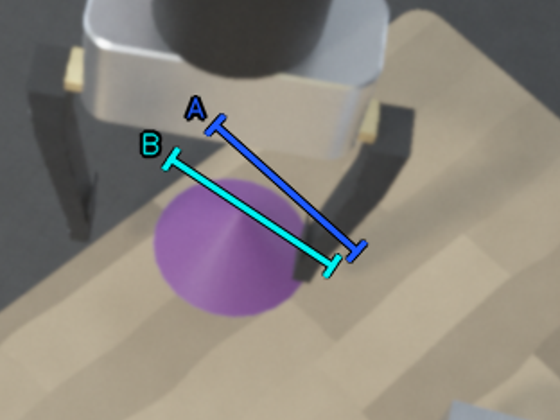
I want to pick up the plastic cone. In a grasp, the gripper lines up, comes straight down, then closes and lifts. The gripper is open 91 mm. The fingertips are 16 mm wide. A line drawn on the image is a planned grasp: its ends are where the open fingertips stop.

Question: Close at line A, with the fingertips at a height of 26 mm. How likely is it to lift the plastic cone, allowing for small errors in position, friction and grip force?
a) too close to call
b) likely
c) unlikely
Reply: c
